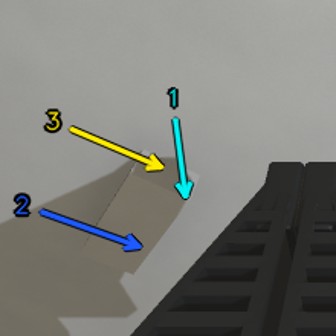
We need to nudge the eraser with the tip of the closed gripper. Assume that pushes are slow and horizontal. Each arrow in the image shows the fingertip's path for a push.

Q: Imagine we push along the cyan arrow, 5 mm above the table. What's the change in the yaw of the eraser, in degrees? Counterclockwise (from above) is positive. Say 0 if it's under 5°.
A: -16

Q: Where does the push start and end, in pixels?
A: From [175, 120] to [185, 196]
